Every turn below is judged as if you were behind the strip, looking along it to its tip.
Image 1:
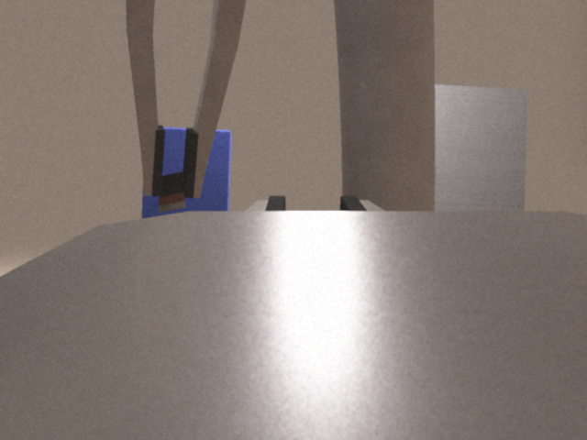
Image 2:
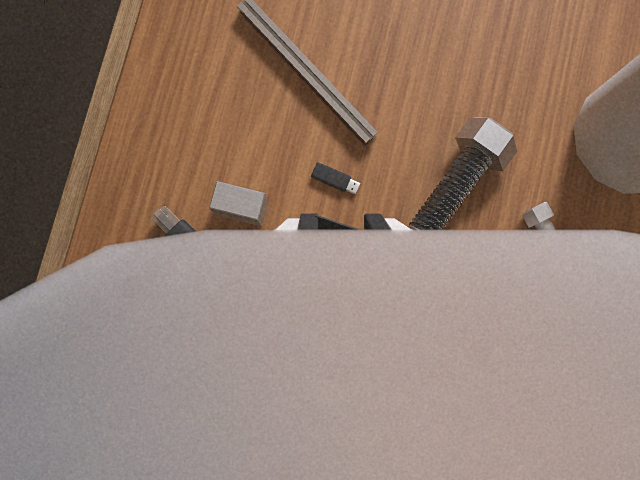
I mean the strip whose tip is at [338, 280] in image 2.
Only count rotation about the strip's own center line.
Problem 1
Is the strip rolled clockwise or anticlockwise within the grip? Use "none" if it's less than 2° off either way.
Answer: clockwise
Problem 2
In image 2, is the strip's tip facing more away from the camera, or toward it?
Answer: away
